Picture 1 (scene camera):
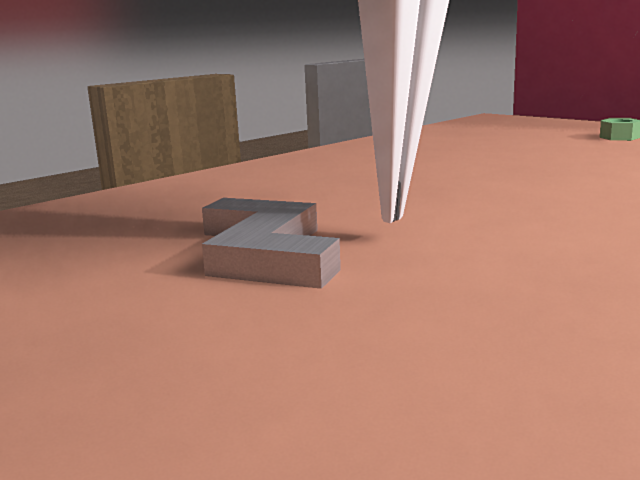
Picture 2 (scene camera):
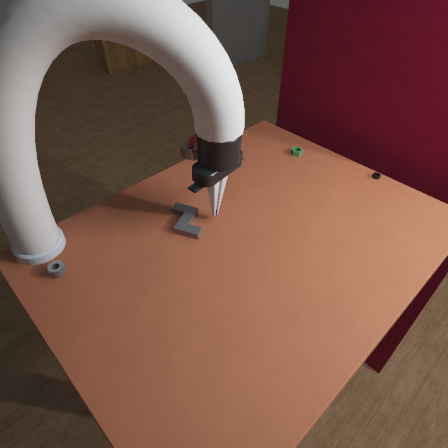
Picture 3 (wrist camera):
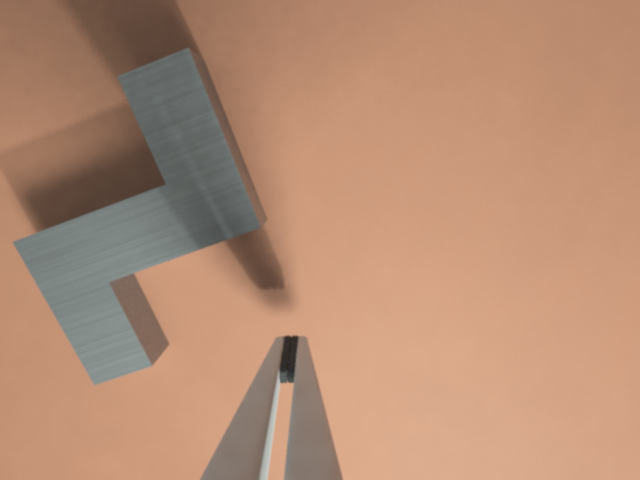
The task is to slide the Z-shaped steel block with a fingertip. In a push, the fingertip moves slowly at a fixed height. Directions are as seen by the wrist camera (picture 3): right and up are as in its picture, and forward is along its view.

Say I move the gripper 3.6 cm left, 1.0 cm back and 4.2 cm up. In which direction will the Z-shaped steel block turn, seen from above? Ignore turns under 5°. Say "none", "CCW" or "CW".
CCW
